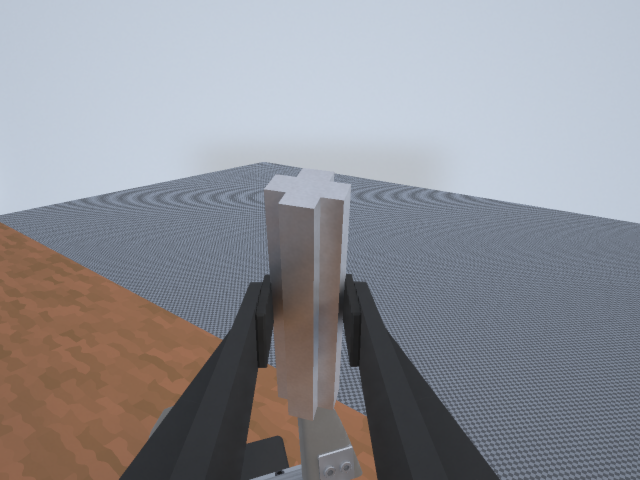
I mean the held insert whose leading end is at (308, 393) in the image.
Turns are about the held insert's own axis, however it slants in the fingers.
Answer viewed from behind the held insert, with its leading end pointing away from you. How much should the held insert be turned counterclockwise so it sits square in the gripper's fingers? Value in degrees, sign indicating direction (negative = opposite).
16
